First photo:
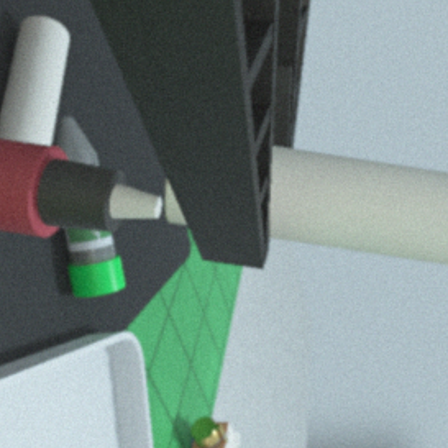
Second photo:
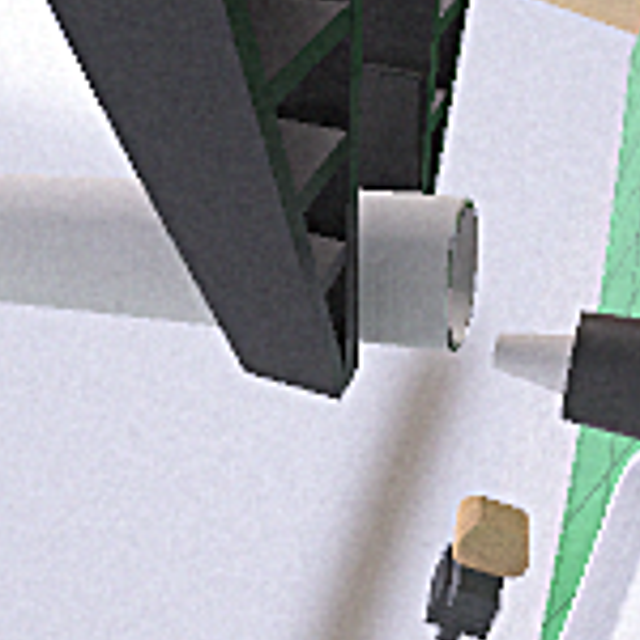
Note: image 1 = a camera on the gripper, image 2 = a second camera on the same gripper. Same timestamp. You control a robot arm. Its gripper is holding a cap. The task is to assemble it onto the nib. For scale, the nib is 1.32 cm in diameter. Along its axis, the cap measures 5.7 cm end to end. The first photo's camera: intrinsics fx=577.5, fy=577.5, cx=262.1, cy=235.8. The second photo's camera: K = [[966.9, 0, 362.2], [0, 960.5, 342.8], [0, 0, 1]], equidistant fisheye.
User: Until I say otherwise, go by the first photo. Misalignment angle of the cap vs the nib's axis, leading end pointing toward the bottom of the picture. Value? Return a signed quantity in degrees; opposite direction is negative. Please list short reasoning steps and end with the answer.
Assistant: Leading end at (175, 177)
30 mm back along its center line: (343, 203)
If it were straight, that would be at (344, 201)
The difference has a component of 1.6 px toward the bottom of the picture
At about 5.76 px/mm, that's 1.6 / 5.76 = 0.3 mm
Its tail end leans asin(0.3 / 30) = 1° that way, so its leading end points toward the top of the picture
=> -1
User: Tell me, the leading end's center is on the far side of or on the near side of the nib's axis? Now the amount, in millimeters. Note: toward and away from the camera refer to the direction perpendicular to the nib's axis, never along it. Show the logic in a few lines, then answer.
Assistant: The first photo: leading end at (175, 177), nib at (158, 207)
The second photo: leading end at (464, 275), nib at (496, 350)
Let g be the gap along the axis, d the offset away from the first photo's camera, and s the offset downward in the first photo
s ≈ -5.9 mm
In the first photo it looks 2.1 mm out along the axis: 0.97 g + 0.26 d + 0.01 s = 2.1
In the second photo it looks -7.0 mm across the axis (down is positive): 1.0 d + 0.09 s = -7.0
Solving: g = 4.0 mm, d = -6.5 mm
=> Near side, 6.5 mm
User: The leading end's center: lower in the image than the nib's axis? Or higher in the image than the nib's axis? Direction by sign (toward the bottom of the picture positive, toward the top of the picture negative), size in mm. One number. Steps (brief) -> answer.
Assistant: Leading end at (175, 177), nib at (158, 207)
Gap along the axis ≈ 4.0 mm
Pushed straight on, it lands at (153, 174)
Its miss has a component of 32.3 px toward the top of the picture
Scale that way ≈ 5.48 px/mm
Offset = 32.3 / 5.48 = 5.9 mm
=> -5.9
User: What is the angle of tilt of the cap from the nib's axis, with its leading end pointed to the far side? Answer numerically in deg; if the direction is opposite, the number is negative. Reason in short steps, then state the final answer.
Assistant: If it were straight, the cap would be seen about 76° from end-on
It's seen about 81° from end-on
Its tail end leans 81 - 76 = 5° to the far side, so its leading end points to the near side
=> -5
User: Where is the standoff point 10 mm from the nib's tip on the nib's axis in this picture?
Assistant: (210, 215)
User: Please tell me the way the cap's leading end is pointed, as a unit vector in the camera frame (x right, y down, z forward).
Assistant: [-0.99, -0.15, 0.00]
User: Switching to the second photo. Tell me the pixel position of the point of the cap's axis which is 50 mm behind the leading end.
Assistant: (50, 241)
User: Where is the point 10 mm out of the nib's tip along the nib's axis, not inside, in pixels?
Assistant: (406, 333)
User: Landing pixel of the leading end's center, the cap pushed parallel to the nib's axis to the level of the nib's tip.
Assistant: (502, 282)
